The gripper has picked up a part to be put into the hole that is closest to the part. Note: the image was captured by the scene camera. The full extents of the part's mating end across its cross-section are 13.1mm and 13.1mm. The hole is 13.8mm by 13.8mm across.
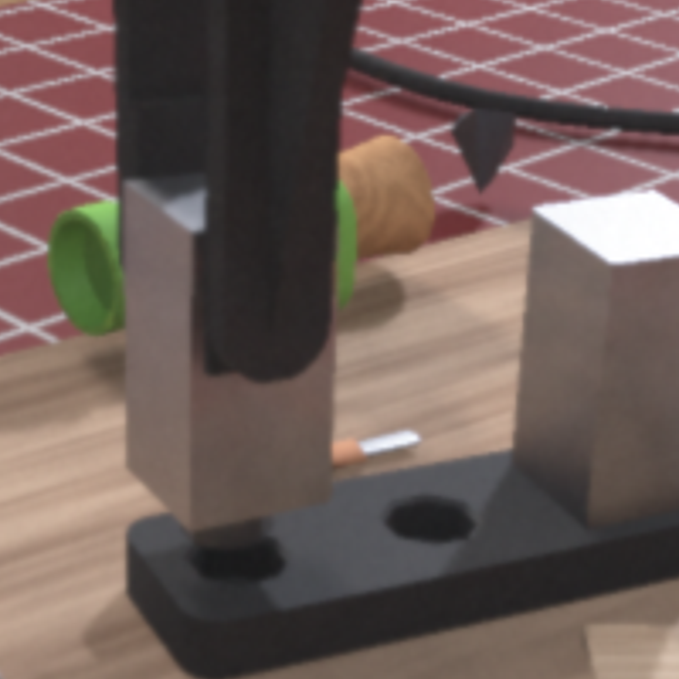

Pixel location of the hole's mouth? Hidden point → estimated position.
[238, 557]
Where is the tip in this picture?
[226, 530]
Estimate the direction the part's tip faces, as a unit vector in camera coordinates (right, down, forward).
[-0.04, 0.95, 0.30]
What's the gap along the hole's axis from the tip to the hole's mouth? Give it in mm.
3.0 mm
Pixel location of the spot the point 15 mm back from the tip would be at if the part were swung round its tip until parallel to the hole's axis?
[229, 441]
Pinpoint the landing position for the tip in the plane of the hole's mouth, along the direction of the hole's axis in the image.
[225, 548]
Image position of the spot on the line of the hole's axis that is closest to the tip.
[239, 539]
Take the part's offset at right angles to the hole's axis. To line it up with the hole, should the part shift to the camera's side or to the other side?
the camera's side
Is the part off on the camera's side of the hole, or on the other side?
the other side
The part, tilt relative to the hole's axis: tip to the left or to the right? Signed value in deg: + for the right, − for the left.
1
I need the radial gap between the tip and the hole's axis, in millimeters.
3.2 mm
